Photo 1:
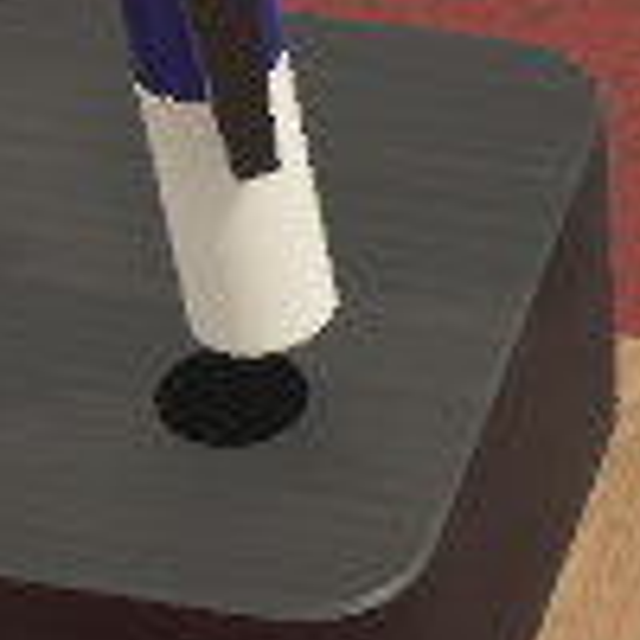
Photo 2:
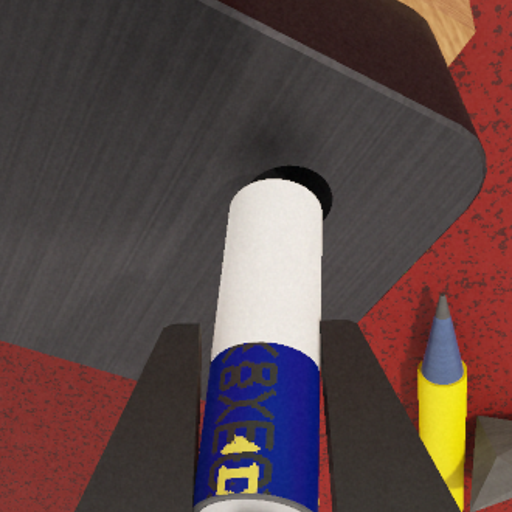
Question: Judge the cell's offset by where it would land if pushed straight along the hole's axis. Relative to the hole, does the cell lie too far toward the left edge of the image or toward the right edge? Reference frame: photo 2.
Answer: It lies too far toward the left edge.
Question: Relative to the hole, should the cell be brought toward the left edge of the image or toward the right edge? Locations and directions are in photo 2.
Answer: It should be brought toward the right edge.
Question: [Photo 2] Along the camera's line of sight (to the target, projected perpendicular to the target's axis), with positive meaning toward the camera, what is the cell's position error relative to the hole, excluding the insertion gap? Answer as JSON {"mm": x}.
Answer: {"mm": 4.4}
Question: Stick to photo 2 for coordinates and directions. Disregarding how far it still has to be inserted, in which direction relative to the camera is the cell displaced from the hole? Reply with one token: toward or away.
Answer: toward
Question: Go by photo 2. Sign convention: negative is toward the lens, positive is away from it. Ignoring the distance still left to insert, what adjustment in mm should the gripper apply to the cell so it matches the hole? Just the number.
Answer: 4.4
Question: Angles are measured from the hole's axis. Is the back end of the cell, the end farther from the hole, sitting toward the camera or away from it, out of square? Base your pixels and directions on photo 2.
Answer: Away from it
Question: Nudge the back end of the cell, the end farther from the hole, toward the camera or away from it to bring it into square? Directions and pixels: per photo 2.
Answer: Toward the camera
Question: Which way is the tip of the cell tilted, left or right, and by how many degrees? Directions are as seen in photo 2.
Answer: Right, 6 degrees
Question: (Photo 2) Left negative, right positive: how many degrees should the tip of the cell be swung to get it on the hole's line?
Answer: -6°
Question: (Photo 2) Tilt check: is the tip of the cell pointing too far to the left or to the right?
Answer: right
